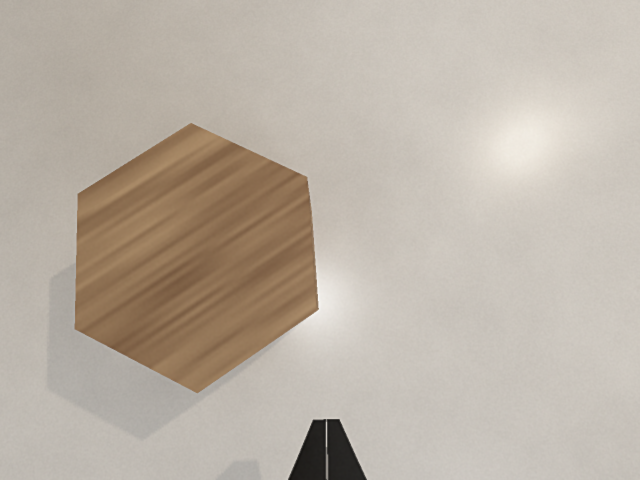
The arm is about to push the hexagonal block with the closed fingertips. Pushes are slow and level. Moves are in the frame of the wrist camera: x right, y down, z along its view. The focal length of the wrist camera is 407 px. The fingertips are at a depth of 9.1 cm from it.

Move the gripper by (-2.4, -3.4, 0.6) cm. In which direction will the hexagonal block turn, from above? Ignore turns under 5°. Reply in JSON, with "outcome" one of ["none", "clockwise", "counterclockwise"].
{"outcome": "none"}
